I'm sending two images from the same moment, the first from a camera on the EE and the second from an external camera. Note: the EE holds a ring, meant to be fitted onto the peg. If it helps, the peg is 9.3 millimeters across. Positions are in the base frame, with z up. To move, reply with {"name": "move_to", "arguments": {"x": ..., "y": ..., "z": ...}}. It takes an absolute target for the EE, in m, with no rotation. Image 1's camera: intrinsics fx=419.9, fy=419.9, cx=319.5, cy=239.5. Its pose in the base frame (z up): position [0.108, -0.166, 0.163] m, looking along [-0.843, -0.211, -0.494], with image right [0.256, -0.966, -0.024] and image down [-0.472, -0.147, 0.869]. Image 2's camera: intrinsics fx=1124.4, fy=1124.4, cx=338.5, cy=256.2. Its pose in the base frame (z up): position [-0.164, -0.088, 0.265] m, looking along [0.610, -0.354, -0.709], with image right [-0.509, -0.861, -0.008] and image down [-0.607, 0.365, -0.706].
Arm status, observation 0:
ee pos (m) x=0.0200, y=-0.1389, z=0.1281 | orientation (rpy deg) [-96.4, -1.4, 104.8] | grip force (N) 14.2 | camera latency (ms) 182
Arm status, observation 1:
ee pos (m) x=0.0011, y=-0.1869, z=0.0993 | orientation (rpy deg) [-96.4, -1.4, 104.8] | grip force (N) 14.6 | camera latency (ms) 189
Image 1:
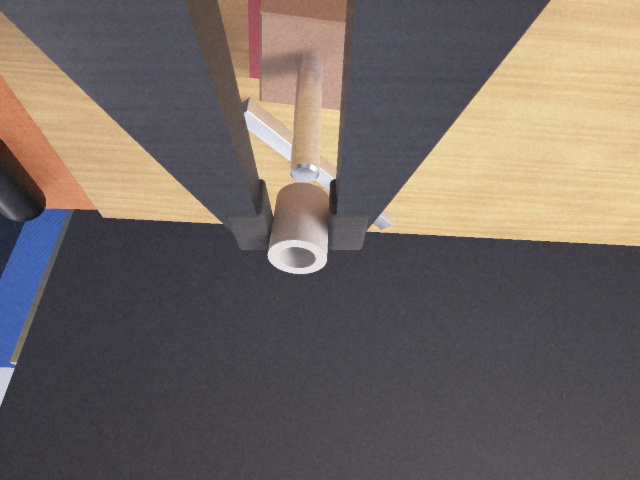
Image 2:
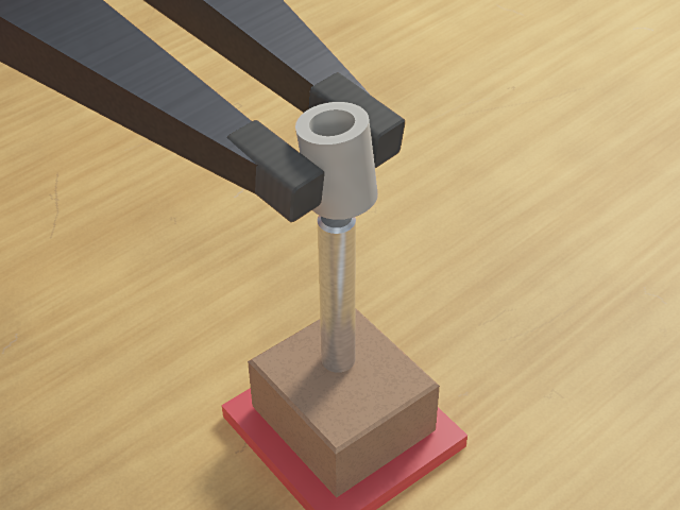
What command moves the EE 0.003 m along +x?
{"name": "move_to", "arguments": {"x": 0.0041, "y": -0.1869, "z": 0.0993}}
